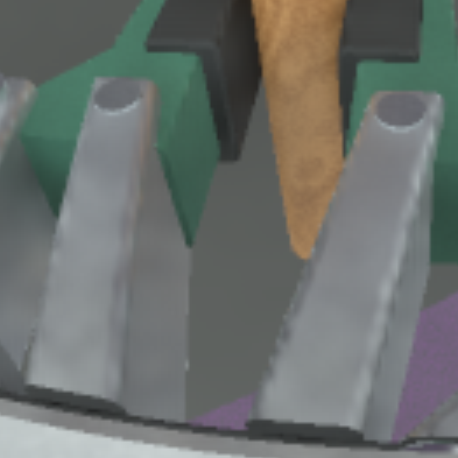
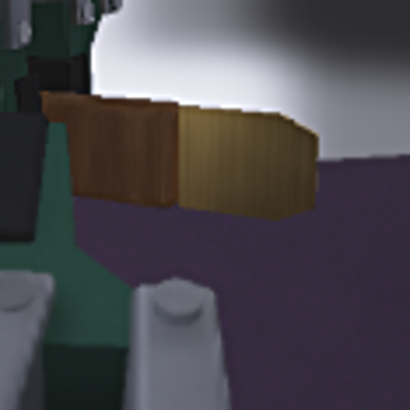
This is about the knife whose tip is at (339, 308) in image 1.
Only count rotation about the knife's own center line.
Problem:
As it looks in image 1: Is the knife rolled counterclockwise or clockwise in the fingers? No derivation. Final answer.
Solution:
counterclockwise
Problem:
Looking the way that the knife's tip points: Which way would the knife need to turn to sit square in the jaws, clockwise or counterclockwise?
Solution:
clockwise
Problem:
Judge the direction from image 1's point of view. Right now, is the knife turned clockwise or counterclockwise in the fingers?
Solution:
counterclockwise
